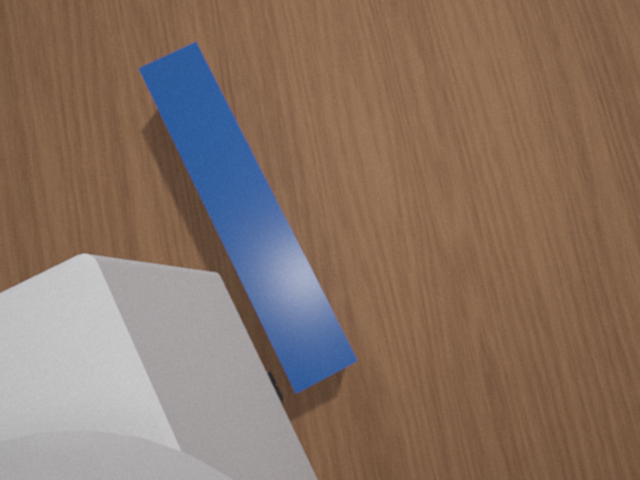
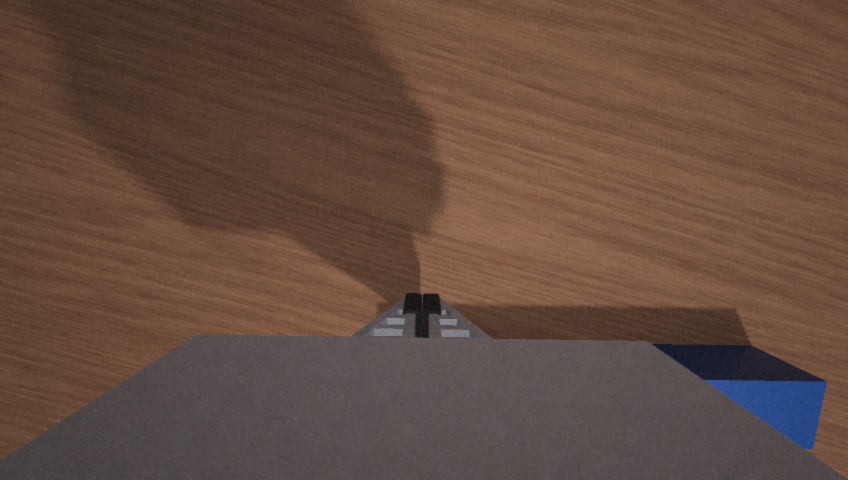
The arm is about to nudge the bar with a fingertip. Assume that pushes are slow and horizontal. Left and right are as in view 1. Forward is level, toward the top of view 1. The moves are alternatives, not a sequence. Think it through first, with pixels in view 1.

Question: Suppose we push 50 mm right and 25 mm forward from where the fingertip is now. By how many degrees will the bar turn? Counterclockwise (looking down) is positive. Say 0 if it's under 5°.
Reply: Center of mass: (249, 214)
Path: (257, 394) to (372, 334)
Looking along the push, its line passes 72 mm right of the center of mass.
Pushing on the right turns it counterclockwise.
Answer: 27

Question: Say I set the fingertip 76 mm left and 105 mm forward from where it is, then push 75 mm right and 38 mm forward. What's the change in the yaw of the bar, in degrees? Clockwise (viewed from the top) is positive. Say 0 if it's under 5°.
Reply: Center of mass: (249, 214)
Path: (95, 157) to (260, 79)
Looking along the push, its line passes 56 mm left of the center of mass.
Pushing on the left turns it clockwise.
Answer: 35

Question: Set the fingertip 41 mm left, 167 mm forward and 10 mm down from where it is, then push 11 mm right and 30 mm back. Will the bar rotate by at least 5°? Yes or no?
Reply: Center of mass: (249, 214)
Path: (186, 46) to (205, 103)
Looking along the push, its line passes 3 mm right of the center of mass.
That leaves almost no lever to turn it.
Answer: No

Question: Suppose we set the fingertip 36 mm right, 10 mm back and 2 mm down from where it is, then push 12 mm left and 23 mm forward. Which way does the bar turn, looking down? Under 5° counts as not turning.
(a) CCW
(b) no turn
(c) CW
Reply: Center of mass: (249, 214)
Path: (340, 417) to (313, 362)
Looking along the push, its line passes 4 mm left of the center of mass.
That leaves almost no lever to turn it.
Answer: b

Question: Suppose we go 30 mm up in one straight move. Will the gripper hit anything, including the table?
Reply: Path of the gripper's tip: (257, 394) to (244, 417)
Height above the table: 15 mm to 45 mm
Nothing is in the way.
Answer: No.
